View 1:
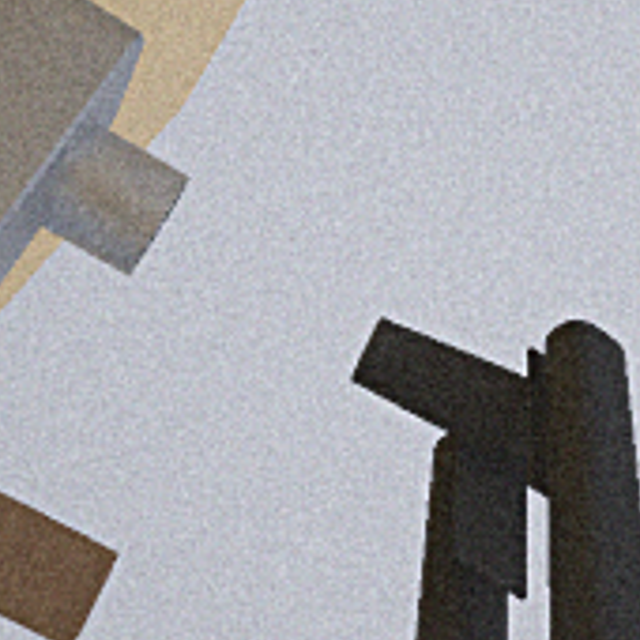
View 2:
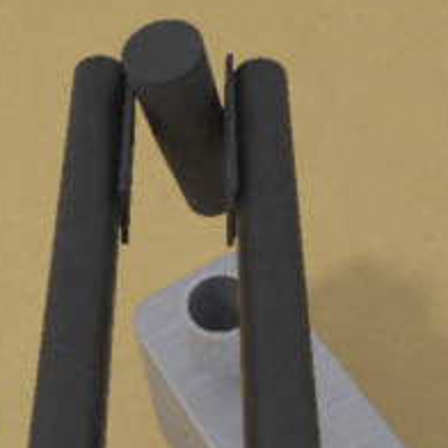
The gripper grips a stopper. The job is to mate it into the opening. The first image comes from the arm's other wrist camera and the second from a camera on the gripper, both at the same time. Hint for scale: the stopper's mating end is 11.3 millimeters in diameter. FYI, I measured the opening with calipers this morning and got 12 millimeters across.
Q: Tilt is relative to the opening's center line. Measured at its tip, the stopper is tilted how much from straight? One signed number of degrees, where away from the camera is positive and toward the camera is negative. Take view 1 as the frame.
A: +5.4°

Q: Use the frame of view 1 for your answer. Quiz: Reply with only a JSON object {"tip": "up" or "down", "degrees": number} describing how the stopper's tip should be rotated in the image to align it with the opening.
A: {"tip": "up", "degrees": 5.0}

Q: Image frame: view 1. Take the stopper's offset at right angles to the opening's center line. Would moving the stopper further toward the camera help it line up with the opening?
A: Yes
